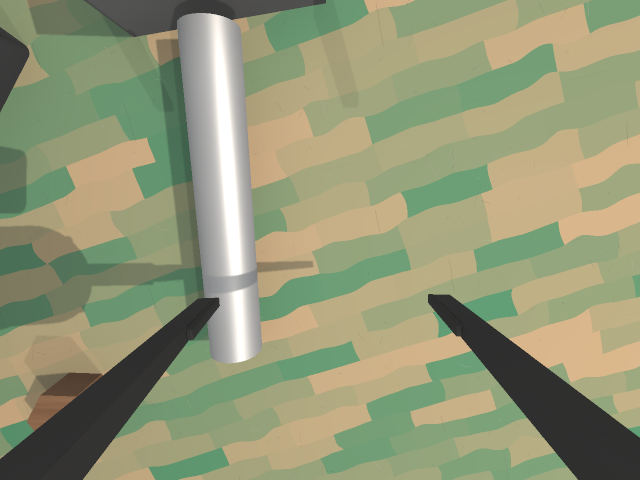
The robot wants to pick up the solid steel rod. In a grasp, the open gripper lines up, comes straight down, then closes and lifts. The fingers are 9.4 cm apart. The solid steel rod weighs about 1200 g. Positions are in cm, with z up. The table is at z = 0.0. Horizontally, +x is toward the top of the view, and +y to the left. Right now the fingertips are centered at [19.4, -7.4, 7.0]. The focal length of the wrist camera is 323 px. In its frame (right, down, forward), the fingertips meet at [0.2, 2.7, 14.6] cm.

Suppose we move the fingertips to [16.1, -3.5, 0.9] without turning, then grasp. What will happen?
It swings in the fingers, since they grip too far from its center of mass.

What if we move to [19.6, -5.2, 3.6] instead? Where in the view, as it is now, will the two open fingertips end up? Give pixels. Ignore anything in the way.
[199, 274] and [367, 271]

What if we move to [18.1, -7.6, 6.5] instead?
[228, 323] and [425, 320]

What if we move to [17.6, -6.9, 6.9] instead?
[211, 336] and [412, 333]

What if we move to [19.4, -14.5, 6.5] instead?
[373, 297] and [574, 293]

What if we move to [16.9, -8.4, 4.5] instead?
[255, 326] and [427, 324]

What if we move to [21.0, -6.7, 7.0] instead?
[200, 268] and [412, 265]
